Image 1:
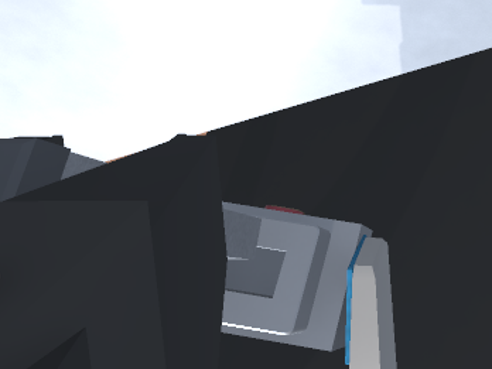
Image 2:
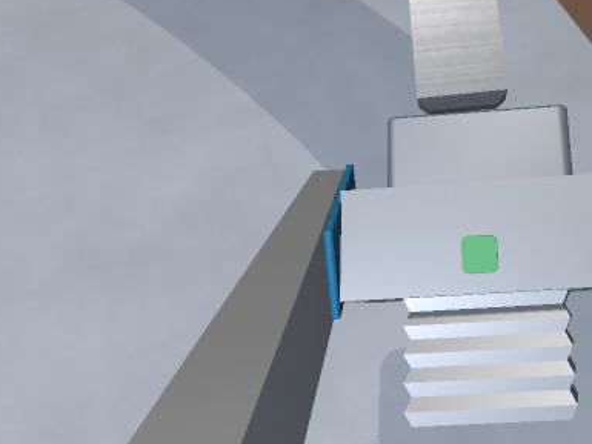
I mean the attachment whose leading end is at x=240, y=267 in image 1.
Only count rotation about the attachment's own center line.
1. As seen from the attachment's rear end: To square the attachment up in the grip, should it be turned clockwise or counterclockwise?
Clockwise
